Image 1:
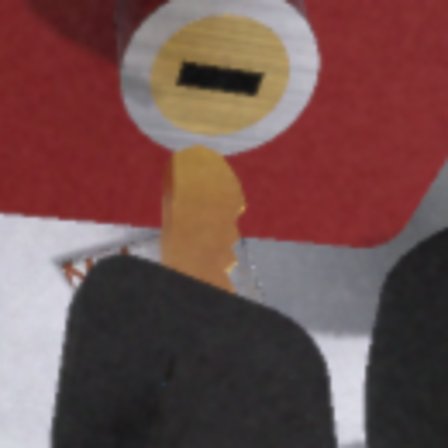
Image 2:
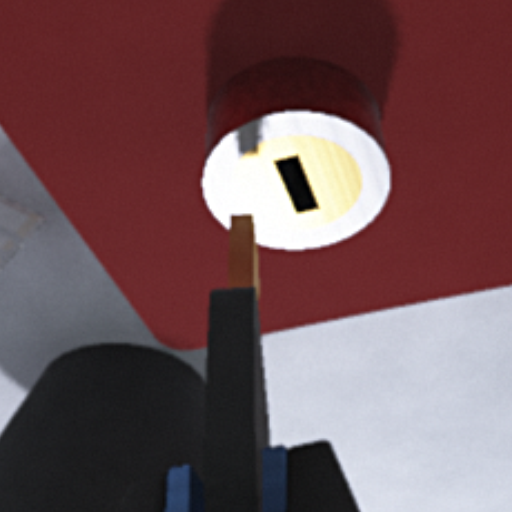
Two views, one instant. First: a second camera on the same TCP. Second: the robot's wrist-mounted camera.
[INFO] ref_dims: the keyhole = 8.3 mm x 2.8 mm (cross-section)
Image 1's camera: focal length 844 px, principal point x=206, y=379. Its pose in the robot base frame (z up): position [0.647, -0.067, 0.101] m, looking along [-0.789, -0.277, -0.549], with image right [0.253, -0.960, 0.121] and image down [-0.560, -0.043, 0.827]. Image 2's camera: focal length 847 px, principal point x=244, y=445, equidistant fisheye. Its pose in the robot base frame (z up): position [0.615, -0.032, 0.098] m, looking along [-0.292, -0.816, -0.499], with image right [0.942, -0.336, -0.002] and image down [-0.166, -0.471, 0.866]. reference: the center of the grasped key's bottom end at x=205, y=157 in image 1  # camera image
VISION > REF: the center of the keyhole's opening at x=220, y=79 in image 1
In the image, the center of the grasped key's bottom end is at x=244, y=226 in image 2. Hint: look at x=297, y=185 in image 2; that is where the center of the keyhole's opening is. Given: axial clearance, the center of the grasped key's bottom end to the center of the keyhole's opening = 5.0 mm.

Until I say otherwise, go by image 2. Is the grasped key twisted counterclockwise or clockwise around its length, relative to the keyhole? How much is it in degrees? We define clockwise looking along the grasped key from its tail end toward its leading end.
Clockwise, 14.8 deg
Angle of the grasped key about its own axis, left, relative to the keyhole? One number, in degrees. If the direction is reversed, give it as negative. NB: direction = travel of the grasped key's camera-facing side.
-14.8
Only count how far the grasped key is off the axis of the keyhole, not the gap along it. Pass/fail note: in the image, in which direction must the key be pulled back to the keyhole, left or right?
Right
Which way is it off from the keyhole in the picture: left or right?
Left
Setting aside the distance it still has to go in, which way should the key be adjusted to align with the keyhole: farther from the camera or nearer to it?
Nearer
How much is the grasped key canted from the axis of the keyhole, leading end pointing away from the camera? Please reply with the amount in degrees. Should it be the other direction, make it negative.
8.5
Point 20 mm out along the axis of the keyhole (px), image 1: x=251, y=229
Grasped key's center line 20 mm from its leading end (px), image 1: x=204, y=304
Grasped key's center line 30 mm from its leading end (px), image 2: x=244, y=464
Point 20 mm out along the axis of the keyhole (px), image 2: x=305, y=336
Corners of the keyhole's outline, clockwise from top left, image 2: x=271, y=160, x=298, y=153, x=321, y=209, x=295, y=214
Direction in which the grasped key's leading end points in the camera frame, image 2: [0.00, -0.78, 0.62]
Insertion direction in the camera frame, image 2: [0.00, -0.87, 0.50]
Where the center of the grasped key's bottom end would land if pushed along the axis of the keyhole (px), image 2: x=244, y=192
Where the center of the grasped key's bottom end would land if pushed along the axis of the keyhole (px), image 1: x=199, y=123
